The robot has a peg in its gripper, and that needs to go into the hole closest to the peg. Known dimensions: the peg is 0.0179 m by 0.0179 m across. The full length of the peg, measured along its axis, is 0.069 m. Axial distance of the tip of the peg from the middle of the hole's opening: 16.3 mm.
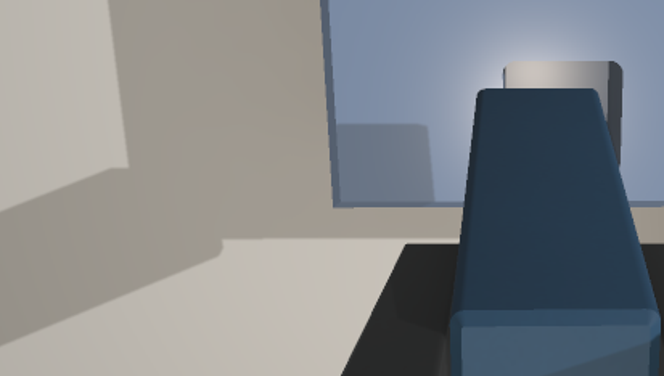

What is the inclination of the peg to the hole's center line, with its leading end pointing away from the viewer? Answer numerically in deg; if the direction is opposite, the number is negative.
-2
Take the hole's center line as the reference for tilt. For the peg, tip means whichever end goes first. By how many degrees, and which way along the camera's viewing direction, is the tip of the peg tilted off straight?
2° toward the camera
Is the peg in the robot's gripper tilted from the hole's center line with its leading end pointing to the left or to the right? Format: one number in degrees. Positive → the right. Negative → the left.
0
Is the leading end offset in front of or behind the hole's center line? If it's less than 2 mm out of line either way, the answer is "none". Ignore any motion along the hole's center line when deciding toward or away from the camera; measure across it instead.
none
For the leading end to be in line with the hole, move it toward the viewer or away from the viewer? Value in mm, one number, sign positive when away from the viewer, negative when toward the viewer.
1.1
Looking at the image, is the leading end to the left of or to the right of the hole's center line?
Left
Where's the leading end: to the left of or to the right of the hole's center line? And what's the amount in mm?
4.3 mm left
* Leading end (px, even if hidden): [537, 144]
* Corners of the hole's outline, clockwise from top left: [502, 61], [623, 60], [620, 175], [503, 175]
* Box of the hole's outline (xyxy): [502, 60, 623, 175]
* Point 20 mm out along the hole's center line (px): [567, 155]
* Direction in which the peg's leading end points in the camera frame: [-0.02, -0.34, 0.94]
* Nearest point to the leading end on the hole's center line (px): [566, 148]
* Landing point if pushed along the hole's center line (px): [536, 115]
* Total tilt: 2°
